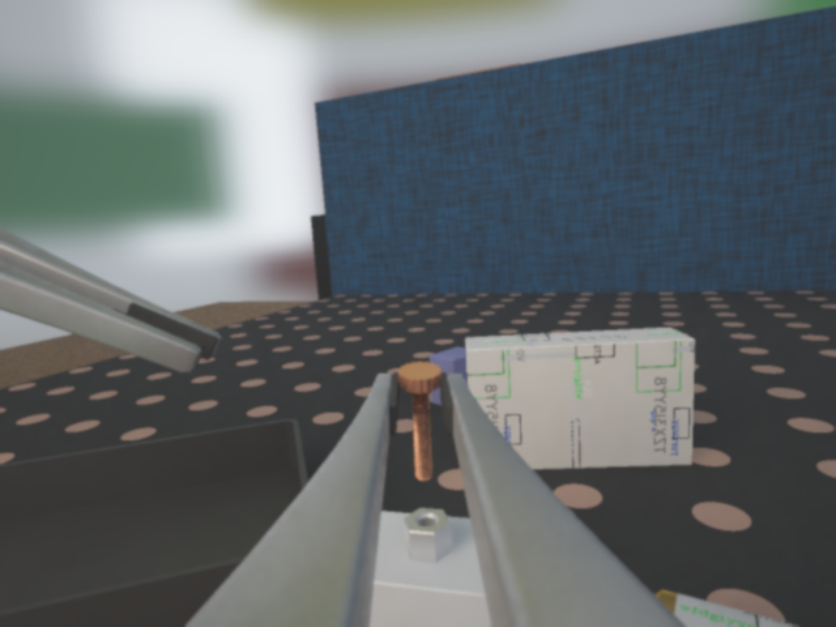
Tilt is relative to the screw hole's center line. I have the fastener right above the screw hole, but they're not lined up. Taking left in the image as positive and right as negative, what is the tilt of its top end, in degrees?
-2°

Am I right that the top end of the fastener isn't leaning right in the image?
No

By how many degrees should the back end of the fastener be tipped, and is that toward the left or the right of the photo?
2°, toward the left.

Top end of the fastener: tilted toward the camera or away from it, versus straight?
Toward

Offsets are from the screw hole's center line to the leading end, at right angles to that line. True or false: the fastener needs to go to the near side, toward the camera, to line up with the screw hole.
True
